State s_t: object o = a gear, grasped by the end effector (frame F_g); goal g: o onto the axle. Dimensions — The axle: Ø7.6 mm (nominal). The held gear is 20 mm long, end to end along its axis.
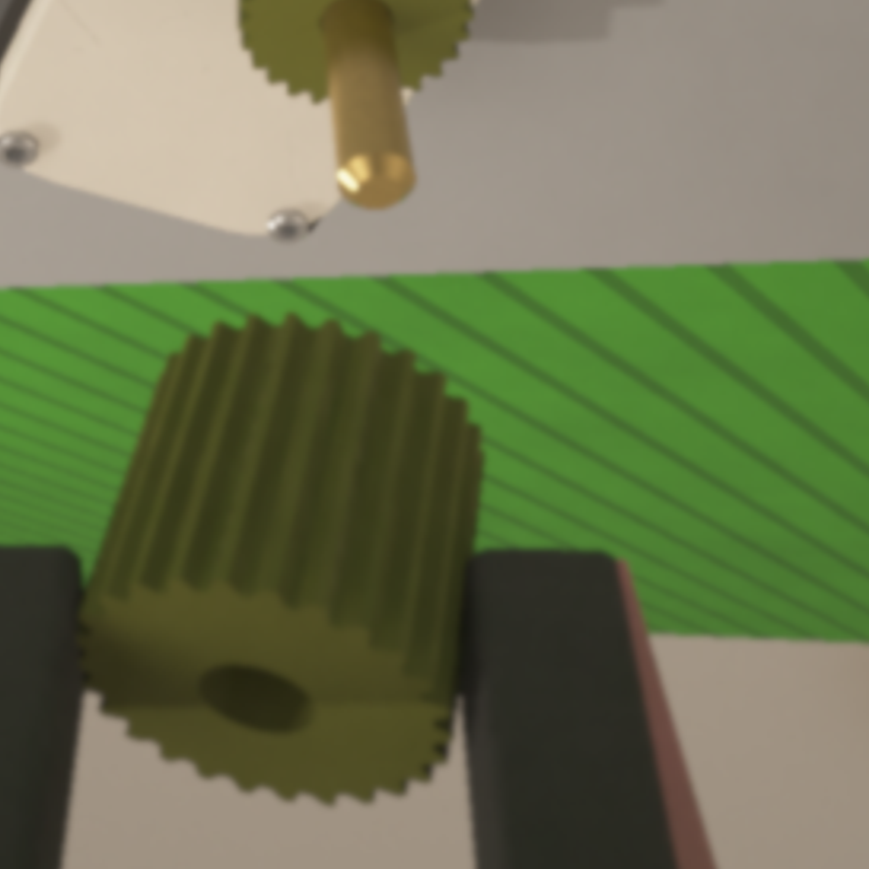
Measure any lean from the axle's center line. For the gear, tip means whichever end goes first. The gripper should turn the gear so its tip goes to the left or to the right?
So the tip goes to the left.
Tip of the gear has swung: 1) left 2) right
2
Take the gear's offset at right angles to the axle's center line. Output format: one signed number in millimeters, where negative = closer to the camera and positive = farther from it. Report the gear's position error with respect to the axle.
-3.2
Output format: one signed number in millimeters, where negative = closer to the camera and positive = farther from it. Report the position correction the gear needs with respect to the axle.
3.2
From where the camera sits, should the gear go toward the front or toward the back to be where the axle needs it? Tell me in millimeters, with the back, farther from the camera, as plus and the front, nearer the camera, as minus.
+3.2 mm
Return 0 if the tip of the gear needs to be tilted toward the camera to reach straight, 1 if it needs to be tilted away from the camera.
0
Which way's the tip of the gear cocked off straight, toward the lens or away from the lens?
Away
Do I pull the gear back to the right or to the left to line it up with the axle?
right
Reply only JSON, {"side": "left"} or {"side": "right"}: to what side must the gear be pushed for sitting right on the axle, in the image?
{"side": "right"}
